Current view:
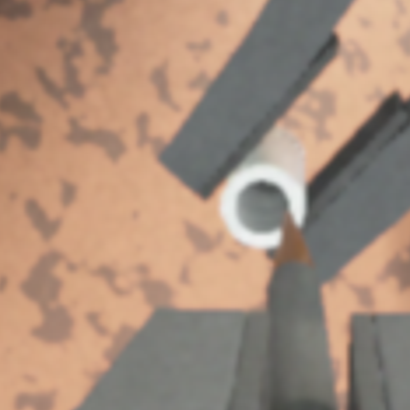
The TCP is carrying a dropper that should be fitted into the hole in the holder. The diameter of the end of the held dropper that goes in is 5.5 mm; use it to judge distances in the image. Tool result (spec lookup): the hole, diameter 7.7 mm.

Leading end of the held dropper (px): [288, 213]
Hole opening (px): [262, 207]
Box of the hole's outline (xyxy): [233, 179, 290, 235]
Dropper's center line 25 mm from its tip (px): [292, 268]
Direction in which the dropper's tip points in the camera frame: [0.01, -0.35, 0.93]
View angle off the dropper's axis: 14°
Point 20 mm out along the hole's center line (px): [255, 239]
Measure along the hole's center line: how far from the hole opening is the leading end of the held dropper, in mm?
Hard to tell from nearly end-on: probably 0 to 16 mm. A side view would settle it.
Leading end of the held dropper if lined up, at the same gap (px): [260, 214]
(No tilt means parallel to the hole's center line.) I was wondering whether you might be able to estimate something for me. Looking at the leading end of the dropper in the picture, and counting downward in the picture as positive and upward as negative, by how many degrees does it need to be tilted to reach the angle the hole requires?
+3°
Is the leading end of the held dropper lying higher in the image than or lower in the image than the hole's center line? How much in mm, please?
0 mm
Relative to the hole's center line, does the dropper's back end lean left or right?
Right
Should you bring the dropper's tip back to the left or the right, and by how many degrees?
The right, 2°
